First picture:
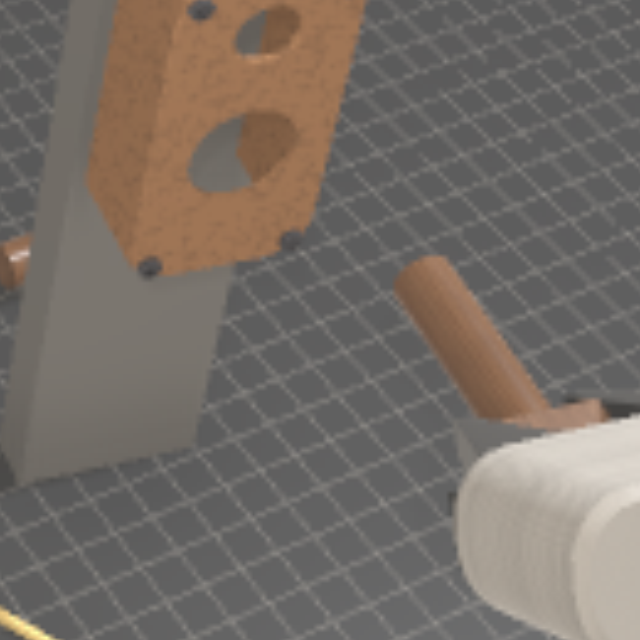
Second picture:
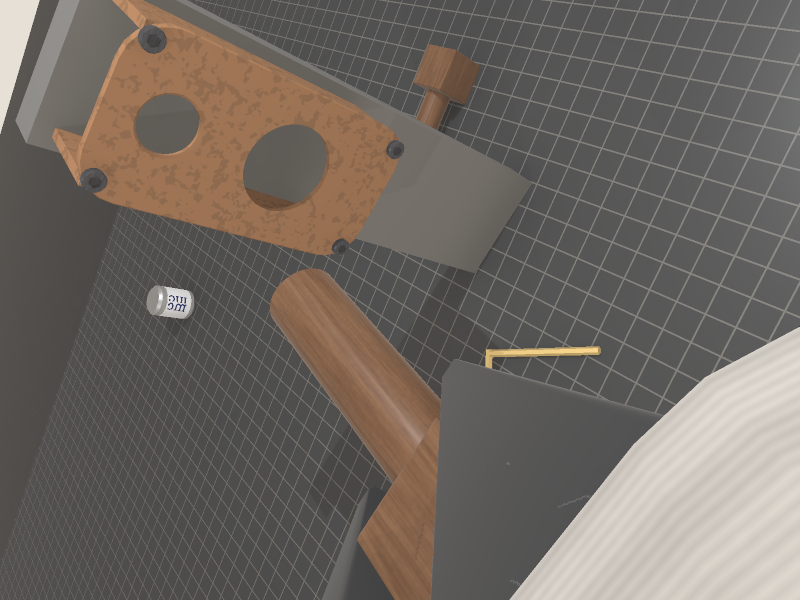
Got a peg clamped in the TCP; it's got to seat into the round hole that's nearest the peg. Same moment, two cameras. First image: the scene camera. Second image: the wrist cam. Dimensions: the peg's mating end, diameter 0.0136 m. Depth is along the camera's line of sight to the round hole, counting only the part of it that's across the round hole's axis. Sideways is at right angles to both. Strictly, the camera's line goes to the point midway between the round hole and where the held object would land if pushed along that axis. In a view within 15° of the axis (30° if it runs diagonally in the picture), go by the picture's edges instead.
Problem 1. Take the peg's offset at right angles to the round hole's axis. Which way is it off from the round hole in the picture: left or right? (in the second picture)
Left
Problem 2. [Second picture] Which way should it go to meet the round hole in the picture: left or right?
Right
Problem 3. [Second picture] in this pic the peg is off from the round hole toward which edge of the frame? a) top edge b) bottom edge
b
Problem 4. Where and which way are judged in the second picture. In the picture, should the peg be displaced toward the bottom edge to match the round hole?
No
